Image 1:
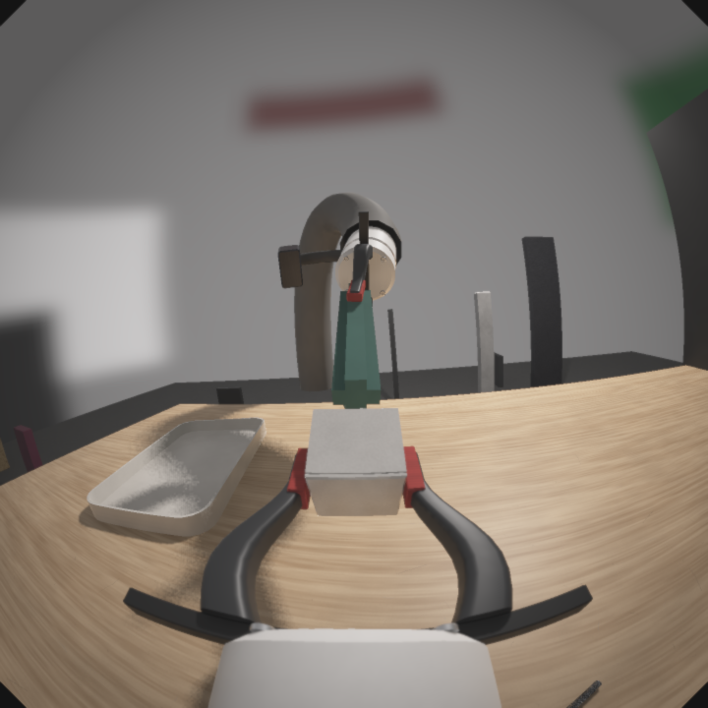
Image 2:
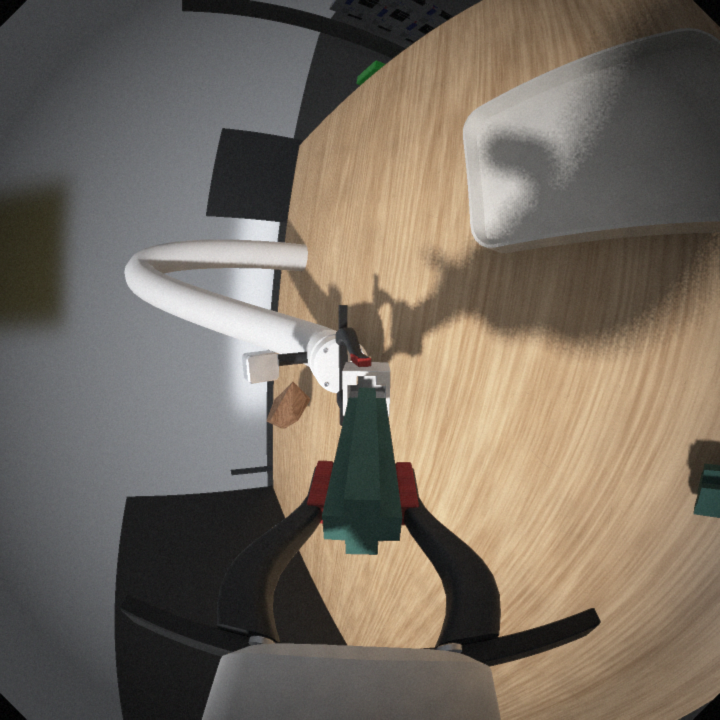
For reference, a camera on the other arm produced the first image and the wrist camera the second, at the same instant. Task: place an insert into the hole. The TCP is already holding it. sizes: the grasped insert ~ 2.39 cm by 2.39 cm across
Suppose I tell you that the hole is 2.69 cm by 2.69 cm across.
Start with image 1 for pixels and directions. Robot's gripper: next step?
It's lined up and straight, so slide it straight in.

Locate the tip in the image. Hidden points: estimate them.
x=356, y=397

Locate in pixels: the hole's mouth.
x=356, y=434

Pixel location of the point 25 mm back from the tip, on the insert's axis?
x=356, y=366

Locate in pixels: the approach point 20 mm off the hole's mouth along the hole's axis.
x=356, y=401

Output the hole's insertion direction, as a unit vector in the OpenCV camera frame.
[0.00, 0.60, -0.80]

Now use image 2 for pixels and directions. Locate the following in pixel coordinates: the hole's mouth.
x=366, y=394

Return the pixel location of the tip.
x=367, y=405

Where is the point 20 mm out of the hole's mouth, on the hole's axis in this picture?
x=365, y=403

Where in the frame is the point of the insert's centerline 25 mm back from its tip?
x=366, y=420

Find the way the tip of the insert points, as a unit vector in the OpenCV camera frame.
[0.03, -0.20, 0.98]

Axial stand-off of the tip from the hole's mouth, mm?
23 mm

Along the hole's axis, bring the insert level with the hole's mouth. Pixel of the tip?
x=367, y=394

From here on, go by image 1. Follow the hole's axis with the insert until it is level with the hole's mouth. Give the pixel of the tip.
x=356, y=435

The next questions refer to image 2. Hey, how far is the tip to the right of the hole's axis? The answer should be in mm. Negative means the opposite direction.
1
